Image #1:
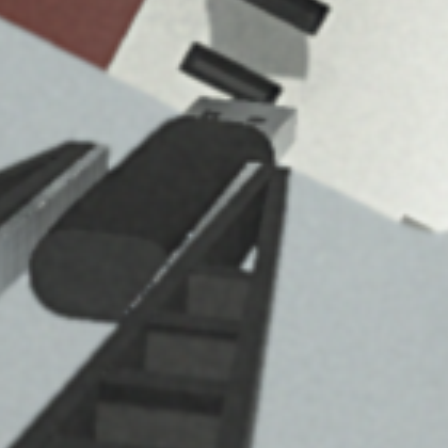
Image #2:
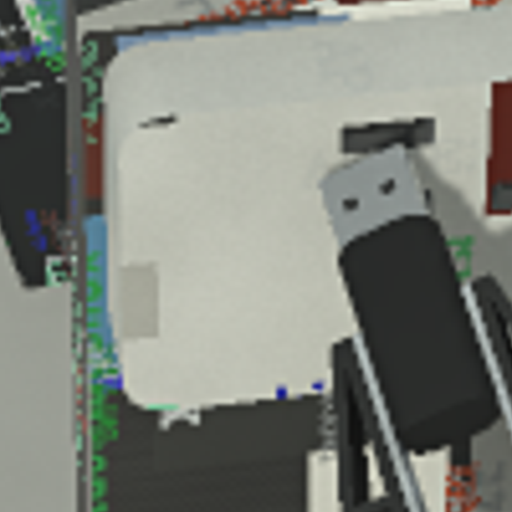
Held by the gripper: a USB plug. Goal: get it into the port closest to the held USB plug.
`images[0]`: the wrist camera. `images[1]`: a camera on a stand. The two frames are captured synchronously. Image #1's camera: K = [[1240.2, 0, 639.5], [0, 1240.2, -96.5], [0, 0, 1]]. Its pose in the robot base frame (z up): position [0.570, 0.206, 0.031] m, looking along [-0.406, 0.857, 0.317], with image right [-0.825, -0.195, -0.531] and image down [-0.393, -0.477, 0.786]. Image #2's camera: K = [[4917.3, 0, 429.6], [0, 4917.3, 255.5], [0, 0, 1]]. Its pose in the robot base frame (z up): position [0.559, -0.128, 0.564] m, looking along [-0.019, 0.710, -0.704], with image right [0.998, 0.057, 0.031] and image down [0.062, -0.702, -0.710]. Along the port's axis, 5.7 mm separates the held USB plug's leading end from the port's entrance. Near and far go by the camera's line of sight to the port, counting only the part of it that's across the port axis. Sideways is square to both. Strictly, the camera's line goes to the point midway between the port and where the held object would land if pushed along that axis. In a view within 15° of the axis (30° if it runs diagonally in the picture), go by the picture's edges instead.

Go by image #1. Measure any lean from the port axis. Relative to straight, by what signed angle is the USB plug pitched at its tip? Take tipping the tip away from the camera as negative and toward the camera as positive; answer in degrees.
-10°
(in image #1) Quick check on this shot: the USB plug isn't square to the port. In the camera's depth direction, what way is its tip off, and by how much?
Away from the camera, 10°
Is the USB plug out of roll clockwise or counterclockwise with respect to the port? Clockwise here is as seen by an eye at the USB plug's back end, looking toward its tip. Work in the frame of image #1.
counterclockwise
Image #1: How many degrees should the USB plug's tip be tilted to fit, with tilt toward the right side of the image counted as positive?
-6°
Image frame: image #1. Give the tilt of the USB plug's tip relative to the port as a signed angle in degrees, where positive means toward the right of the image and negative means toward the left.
+6°
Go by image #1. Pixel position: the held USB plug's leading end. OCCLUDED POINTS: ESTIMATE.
(247, 118)
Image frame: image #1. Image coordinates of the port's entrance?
(231, 78)
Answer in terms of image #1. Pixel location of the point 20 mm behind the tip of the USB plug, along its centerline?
(188, 184)
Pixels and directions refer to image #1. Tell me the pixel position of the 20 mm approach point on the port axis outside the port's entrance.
(173, 169)
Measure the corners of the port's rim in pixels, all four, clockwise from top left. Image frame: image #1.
(193, 39), (285, 87), (267, 117), (176, 70)
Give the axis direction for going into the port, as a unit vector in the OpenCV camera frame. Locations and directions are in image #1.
[0.01, -0.37, 0.93]
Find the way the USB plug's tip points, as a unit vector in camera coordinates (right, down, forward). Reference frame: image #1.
[0.00, -0.18, 0.98]
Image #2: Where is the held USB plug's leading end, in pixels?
(363, 169)
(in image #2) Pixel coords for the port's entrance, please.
(387, 136)
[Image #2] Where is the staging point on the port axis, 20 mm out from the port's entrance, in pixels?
(416, 242)
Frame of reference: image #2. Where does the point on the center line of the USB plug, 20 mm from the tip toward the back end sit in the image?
(405, 292)
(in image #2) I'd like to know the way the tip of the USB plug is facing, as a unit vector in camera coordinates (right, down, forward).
[-0.27, -0.79, 0.54]
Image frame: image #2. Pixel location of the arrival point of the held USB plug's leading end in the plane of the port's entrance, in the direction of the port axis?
(356, 139)
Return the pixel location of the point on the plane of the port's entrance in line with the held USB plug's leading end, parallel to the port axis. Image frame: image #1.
(261, 94)
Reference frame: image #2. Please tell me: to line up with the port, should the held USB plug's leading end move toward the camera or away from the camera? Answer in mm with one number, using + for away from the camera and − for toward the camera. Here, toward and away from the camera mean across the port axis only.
1
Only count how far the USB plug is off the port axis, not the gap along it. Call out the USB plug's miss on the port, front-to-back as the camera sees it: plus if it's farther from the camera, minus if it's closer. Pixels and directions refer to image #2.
-1 mm
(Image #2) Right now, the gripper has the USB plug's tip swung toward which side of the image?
Left
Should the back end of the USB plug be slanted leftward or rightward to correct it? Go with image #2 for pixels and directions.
It should be slanted leftward.
